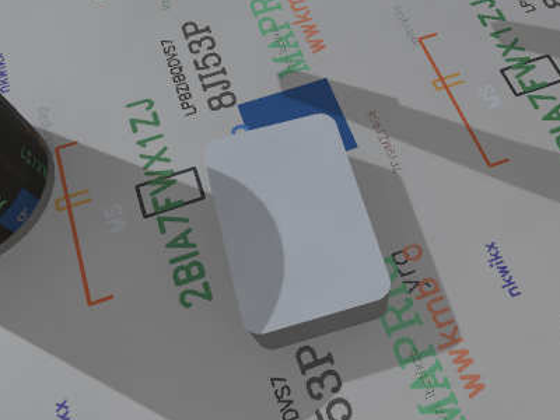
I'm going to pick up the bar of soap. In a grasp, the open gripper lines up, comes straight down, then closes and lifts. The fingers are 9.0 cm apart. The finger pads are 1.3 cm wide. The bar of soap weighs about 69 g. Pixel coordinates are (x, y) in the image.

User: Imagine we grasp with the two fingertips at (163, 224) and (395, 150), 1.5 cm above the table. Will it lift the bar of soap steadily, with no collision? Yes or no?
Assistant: Yes
